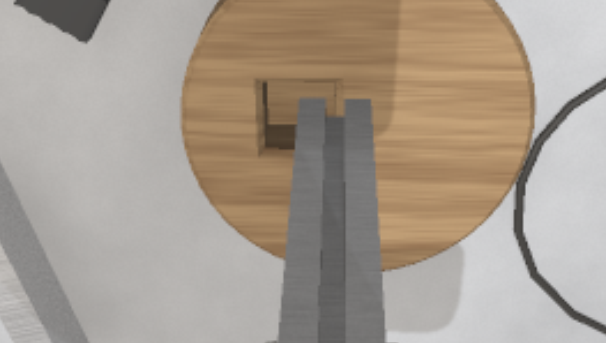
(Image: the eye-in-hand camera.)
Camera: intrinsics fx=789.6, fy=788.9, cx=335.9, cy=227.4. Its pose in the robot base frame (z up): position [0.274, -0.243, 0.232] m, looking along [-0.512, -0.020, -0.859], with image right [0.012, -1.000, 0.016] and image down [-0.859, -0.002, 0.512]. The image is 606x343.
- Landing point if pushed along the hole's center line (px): [334, 125]
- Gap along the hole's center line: 3 mm
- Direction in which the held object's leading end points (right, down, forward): [0.00, -0.61, 0.79]

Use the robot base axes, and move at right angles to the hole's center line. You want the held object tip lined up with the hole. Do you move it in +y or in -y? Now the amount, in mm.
+y, 10 mm

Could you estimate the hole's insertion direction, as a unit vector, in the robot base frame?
[0.00, 0.00, -1.00]

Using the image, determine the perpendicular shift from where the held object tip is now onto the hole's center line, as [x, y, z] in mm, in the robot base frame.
[1.9, 10.1, 0.0]

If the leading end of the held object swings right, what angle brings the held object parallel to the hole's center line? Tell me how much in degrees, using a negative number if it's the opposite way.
-1
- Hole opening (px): [299, 119]
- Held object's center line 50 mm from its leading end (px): [333, 238]

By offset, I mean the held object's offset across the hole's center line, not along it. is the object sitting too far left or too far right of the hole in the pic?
too far right

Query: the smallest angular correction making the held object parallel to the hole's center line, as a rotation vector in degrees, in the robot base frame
[1, 7, 0]

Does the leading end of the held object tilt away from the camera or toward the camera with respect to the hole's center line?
Toward
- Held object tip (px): [334, 129]
